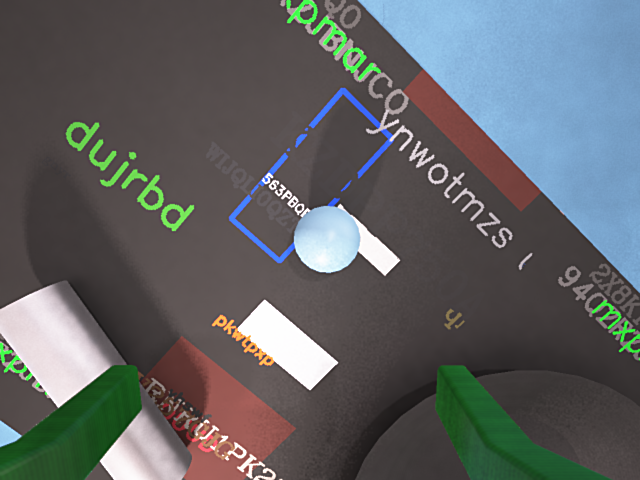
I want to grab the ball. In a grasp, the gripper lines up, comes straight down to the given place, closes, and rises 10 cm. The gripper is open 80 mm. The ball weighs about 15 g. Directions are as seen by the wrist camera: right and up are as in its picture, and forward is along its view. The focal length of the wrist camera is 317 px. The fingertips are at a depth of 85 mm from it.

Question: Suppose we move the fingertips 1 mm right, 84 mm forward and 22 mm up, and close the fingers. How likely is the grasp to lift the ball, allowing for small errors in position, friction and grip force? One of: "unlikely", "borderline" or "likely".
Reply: unlikely

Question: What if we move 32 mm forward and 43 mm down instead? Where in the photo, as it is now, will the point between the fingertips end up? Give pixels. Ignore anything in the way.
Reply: (296, 465)

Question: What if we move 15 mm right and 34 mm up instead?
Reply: (344, 262)

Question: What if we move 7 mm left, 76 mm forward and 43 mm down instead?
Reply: (289, 402)

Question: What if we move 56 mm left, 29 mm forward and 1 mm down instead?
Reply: (141, 353)

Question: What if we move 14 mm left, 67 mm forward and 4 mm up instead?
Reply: (272, 316)

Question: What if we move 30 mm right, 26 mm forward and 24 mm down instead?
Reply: (378, 423)

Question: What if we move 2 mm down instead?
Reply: (287, 397)
